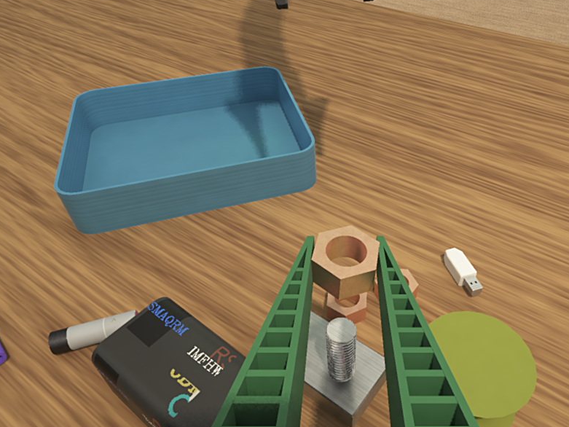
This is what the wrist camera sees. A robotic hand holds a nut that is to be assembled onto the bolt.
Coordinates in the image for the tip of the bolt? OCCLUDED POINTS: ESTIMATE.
[341, 329]
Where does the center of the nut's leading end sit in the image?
[344, 272]
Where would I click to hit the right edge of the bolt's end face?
[355, 329]
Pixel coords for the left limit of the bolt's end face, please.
[326, 329]
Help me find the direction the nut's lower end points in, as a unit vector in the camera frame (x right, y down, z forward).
[-0.06, 0.73, 0.68]
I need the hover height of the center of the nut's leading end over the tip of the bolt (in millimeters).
52.4 mm
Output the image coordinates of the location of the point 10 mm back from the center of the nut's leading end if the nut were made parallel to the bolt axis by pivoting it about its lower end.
[344, 256]
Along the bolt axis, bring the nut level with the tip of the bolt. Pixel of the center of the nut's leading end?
[344, 340]
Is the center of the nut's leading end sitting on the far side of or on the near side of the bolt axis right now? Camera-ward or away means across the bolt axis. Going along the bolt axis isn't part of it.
Near side
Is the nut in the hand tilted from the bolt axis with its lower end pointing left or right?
Left
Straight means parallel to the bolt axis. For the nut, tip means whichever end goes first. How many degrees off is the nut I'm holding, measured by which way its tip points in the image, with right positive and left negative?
-3°
